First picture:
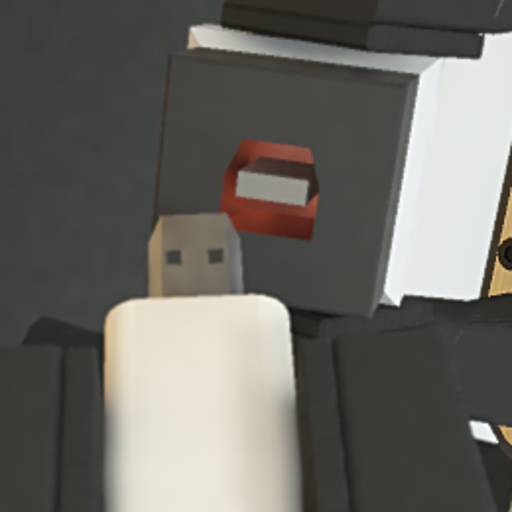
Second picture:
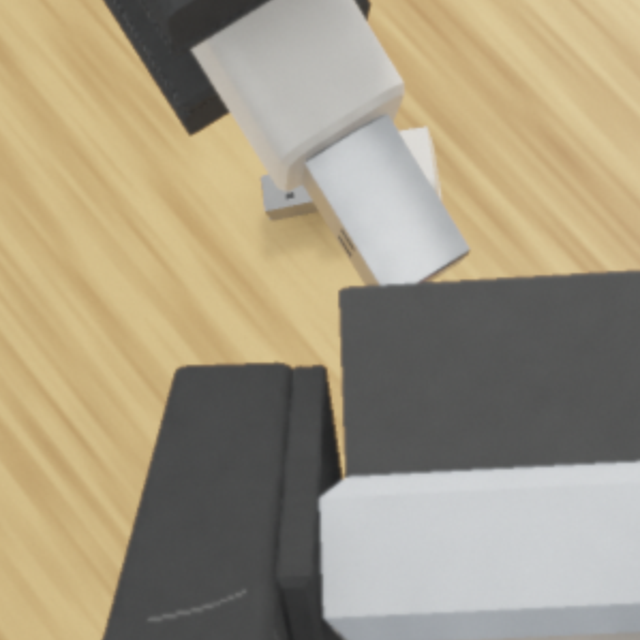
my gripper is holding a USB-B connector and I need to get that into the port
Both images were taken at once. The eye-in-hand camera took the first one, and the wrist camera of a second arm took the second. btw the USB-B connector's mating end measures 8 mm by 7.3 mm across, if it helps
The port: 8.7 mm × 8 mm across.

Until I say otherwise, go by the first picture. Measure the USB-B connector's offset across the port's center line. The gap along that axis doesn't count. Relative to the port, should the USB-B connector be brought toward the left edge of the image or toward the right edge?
It should be brought toward the right edge.
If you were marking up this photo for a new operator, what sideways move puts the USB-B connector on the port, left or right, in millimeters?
Right, 6 mm
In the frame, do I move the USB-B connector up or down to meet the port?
up
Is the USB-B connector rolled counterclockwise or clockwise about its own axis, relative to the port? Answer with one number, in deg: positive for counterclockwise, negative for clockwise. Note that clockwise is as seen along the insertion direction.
+5
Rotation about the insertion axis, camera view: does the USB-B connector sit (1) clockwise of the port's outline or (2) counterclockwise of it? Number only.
2
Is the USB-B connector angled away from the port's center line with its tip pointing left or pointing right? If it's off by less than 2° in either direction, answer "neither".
left
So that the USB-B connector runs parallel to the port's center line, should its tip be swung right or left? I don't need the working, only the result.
right
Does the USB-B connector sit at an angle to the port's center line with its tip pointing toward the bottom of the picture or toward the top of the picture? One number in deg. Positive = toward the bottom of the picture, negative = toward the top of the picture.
-31
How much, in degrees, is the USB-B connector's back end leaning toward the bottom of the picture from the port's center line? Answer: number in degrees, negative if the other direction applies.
+31
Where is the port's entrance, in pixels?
x=270, y=189
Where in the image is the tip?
x=194, y=245
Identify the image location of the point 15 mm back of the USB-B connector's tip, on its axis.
x=198, y=367
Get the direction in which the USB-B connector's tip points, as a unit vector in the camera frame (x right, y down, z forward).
[-0.01, -0.81, 0.59]
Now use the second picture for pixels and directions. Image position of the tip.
x=426, y=282
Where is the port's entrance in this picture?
x=493, y=326
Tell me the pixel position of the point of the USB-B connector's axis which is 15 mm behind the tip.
x=321, y=110
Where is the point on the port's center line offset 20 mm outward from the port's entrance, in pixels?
x=480, y=67
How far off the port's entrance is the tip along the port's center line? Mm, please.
5 mm
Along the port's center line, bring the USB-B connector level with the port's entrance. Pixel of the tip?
x=429, y=351
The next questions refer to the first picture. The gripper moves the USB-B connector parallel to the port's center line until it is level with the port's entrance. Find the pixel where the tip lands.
x=207, y=235
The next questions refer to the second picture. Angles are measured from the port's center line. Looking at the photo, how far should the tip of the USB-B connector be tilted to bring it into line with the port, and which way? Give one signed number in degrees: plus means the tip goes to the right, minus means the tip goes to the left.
-29°
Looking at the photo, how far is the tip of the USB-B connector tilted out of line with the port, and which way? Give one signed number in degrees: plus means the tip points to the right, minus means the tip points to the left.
29°
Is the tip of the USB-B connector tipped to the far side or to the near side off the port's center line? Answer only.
far side
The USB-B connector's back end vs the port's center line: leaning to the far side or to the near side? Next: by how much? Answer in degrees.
near side, 18°
